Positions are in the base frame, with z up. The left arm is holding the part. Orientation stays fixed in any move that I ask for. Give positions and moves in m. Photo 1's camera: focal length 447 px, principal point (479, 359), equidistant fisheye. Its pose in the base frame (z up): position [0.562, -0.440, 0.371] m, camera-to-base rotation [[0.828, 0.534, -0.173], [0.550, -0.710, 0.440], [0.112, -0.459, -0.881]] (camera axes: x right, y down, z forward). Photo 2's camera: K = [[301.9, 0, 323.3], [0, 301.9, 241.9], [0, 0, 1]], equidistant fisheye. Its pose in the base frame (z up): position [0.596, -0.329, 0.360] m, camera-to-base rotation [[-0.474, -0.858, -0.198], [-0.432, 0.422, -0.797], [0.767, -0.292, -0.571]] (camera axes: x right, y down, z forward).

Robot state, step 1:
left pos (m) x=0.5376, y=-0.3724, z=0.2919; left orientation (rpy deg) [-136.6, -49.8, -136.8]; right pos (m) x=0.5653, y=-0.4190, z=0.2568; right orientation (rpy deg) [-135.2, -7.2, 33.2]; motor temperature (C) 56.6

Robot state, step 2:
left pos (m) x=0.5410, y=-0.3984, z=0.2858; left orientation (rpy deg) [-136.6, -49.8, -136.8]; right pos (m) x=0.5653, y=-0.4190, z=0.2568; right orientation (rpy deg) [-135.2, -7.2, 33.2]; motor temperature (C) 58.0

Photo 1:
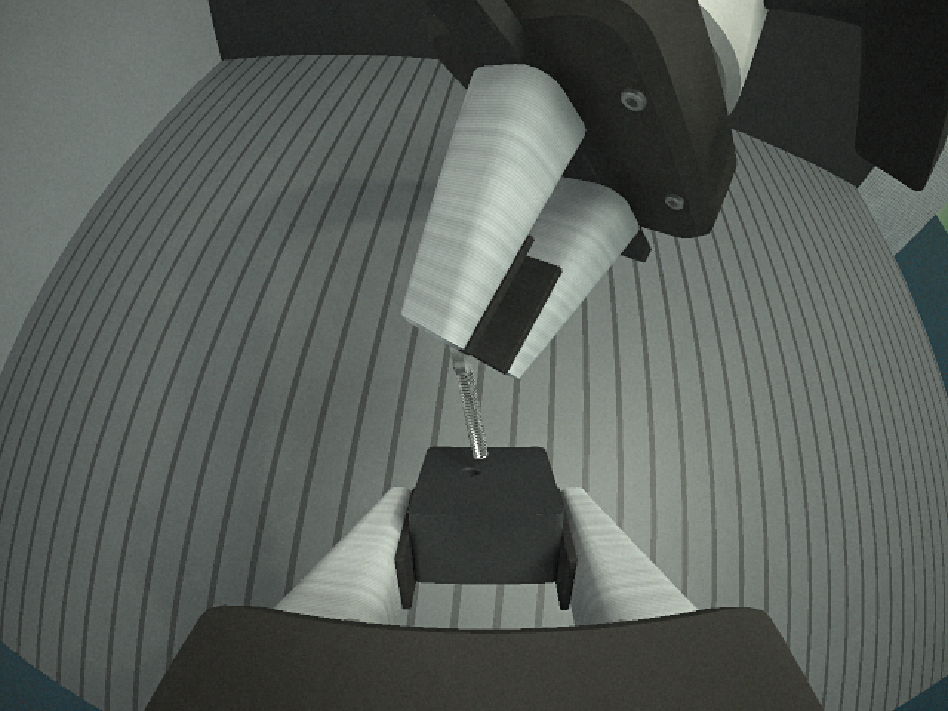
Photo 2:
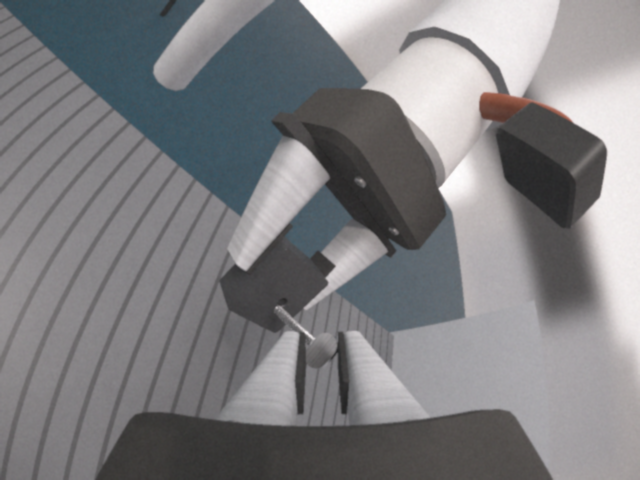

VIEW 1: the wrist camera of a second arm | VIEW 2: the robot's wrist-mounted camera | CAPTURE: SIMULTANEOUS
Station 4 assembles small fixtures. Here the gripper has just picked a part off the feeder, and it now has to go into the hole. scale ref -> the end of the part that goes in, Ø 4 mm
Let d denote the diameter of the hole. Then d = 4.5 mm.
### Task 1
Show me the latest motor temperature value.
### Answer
58.0 C
